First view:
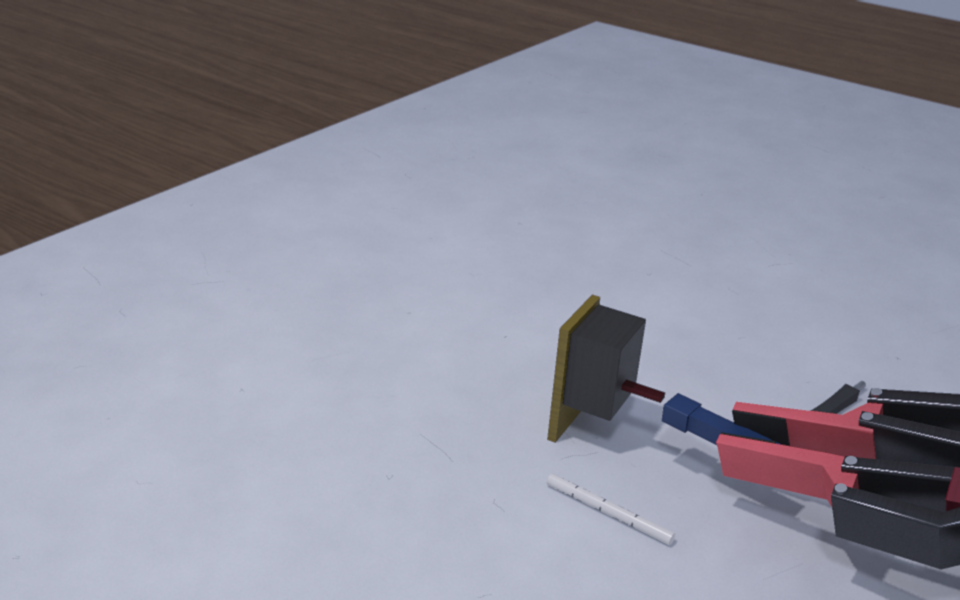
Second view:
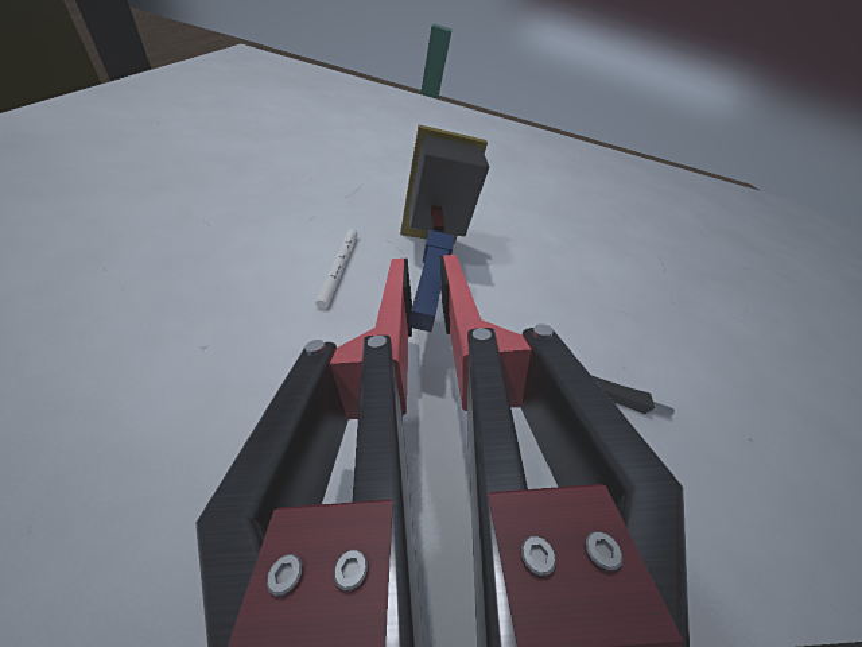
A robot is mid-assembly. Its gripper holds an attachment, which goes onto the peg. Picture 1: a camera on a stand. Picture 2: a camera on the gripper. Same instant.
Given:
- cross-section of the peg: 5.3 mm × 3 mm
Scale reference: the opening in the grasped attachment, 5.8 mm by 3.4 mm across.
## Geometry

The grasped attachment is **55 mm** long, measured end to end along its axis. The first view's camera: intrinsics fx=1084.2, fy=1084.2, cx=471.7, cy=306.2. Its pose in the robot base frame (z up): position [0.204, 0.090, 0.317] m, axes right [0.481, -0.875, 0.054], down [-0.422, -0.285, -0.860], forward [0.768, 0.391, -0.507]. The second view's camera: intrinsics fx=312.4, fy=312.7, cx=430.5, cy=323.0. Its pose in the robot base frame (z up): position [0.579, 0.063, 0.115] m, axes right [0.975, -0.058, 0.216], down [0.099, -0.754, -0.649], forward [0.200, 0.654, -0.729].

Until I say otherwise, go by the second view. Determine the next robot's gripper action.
Tilt the attachment's tail end 11° to the right and 5° further from the camera, pivoting on its leading end. Twist it 3° clockwise, as seen from its tail end. Move the attachment 5.1 mm nearer to the camera. Then slide it straight on.

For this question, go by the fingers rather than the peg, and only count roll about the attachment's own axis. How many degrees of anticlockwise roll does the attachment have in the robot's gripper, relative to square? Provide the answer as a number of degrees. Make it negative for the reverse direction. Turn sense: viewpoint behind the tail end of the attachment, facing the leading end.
-12
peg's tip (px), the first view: [663, 397]
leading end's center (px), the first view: [669, 406]
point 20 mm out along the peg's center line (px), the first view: [705, 412]
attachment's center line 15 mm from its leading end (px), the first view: [697, 420]
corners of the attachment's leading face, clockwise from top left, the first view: [663, 404], [678, 391], [675, 409], [660, 422]
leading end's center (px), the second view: [440, 241]
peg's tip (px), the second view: [439, 229]
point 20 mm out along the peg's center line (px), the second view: [442, 254]
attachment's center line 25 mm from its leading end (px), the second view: [433, 272]
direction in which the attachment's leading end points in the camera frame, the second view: [0.15, -0.71, 0.69]
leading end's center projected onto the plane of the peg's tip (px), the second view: [439, 238]
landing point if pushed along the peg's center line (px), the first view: [662, 404]

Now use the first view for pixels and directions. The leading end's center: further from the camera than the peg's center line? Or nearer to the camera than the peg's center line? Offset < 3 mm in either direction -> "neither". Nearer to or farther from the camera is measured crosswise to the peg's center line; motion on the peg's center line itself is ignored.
further

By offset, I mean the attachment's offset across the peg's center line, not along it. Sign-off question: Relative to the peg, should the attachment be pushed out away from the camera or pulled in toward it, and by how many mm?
In toward the camera, 4.1 mm
